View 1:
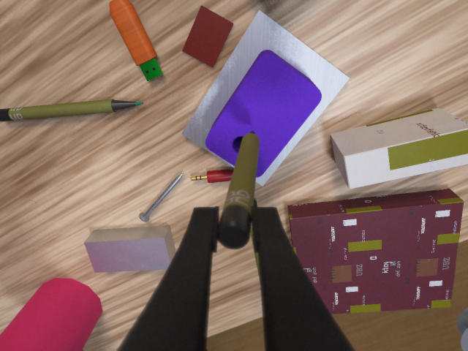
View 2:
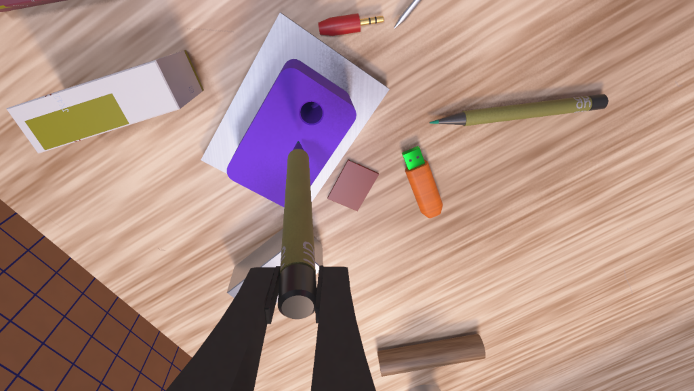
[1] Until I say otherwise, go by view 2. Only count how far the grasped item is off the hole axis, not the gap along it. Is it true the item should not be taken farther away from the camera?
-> Yes
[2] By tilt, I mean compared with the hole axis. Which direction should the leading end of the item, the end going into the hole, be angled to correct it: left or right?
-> right
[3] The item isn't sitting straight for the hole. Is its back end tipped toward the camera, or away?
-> Away
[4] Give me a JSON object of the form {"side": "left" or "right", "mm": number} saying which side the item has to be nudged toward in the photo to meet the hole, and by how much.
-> {"side": "right", "mm": 5.9}
